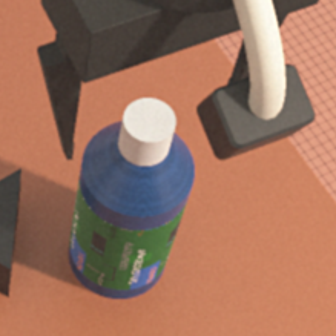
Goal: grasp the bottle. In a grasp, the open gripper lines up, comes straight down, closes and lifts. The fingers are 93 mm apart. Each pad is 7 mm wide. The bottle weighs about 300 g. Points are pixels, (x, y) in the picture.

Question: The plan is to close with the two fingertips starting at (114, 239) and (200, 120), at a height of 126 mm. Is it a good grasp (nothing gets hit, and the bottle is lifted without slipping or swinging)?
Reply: No
